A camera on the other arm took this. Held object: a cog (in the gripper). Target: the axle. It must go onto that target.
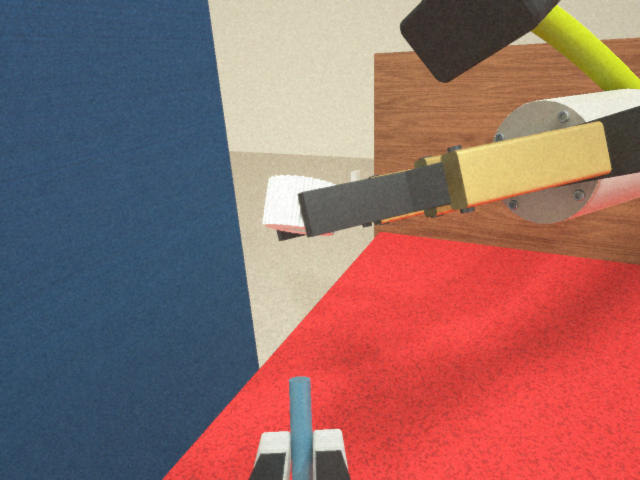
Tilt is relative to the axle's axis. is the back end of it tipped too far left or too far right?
right

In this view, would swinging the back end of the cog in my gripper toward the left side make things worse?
No

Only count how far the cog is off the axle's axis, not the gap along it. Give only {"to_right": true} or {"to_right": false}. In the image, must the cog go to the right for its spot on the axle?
{"to_right": false}

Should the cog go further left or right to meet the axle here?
left

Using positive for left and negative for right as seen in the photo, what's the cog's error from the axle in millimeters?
-1.2 mm

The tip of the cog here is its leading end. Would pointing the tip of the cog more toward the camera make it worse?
Yes

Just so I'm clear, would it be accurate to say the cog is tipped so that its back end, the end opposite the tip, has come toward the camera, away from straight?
No

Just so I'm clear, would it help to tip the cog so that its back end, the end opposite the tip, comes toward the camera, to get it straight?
Yes

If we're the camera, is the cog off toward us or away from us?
away from us

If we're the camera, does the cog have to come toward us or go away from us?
toward us

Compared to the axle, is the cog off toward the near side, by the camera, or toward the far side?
Toward the far side, 12.9 mm.
